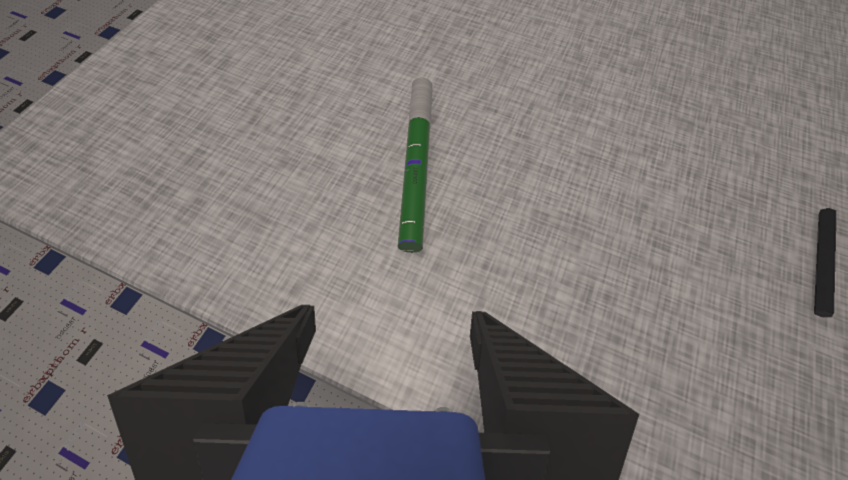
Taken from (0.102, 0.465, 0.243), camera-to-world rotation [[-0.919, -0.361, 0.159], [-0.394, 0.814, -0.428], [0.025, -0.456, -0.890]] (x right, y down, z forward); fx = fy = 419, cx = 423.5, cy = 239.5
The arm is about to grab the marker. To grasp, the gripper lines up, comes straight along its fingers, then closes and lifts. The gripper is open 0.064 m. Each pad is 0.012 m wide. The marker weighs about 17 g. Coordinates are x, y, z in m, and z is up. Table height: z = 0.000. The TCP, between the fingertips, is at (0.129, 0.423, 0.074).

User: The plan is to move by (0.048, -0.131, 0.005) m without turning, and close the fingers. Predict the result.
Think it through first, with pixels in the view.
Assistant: Open fingertips: (355, 69) and (471, 74)
Their height above the table: 0.079 m
Way in: clear.
Between the pads: nothing. They close 0.077 m to the side of it.
Answer: The fingers miss it, and close on air.

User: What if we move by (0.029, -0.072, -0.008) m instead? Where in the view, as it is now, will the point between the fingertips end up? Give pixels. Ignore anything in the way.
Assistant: (402, 177)

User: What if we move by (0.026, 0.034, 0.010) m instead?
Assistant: (288, 367)

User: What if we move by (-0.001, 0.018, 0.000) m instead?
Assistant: (377, 363)

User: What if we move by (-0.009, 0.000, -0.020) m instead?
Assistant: (412, 341)

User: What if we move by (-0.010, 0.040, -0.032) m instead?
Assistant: (377, 432)

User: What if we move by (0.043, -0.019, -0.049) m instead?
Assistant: (341, 285)

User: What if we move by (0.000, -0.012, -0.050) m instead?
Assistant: (406, 327)
